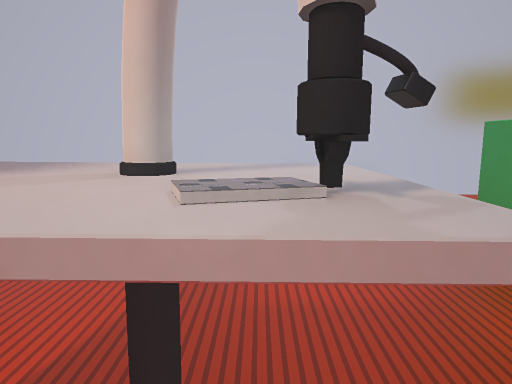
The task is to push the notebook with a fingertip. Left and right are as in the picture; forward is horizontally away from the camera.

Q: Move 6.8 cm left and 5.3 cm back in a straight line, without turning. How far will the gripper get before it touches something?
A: About 1.6 cm
